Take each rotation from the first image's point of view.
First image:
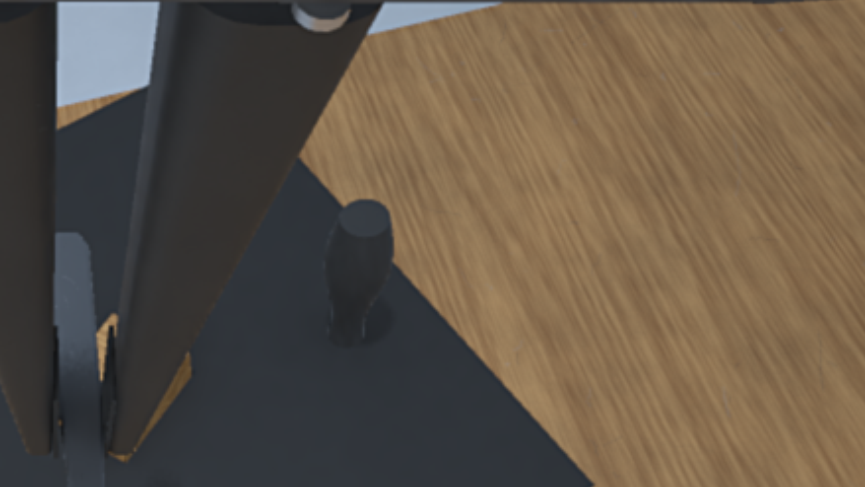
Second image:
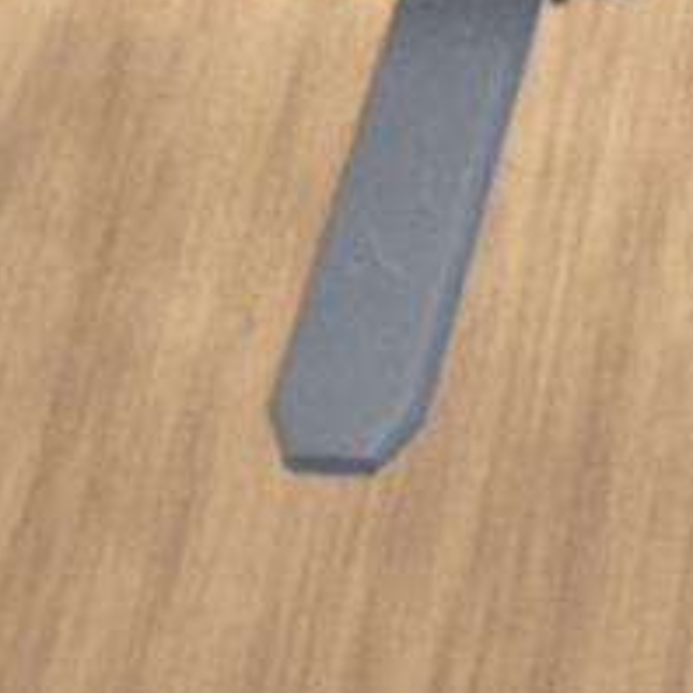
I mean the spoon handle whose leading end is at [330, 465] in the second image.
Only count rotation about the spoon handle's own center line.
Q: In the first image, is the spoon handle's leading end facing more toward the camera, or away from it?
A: Away
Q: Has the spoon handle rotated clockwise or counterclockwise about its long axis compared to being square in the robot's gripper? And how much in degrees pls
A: Clockwise, 3°
